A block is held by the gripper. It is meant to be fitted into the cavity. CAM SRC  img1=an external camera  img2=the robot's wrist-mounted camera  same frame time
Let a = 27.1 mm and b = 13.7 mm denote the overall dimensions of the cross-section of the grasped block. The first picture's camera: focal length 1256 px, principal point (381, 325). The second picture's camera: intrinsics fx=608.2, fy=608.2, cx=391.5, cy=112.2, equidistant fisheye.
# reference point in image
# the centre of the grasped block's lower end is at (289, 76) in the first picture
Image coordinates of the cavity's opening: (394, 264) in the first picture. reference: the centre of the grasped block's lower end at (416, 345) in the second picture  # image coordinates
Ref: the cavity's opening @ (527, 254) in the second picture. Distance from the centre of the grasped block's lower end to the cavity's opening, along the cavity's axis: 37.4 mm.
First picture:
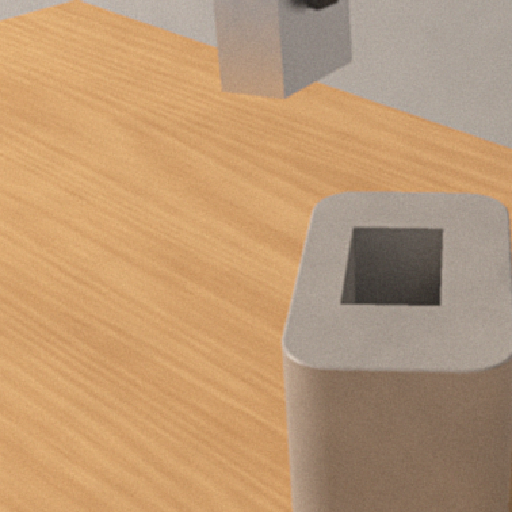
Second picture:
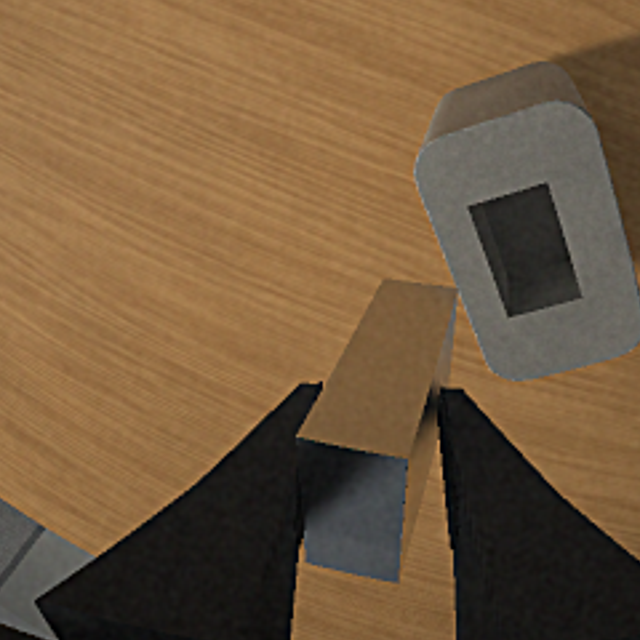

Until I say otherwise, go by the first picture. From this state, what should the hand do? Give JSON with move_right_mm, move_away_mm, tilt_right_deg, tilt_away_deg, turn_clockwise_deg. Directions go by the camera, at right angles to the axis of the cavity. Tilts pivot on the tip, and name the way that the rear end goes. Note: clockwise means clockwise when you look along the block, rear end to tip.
{"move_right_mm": 19.8, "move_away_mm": -8.9, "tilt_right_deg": 1, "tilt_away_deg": -5, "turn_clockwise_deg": -23}
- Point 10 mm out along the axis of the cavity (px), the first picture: (394, 220)
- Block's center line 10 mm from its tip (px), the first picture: (285, 25)
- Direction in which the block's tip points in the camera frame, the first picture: [0.04, 0.89, 0.45]
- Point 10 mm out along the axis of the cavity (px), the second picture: (528, 275)
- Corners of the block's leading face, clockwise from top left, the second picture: (383, 278), (458, 287), (446, 404), (379, 394)
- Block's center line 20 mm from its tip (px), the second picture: (392, 410)
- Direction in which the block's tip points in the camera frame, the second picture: [0.22, -0.20, 0.95]
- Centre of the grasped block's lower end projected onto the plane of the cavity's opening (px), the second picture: (437, 252)
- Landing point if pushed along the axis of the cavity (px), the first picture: (298, 246)
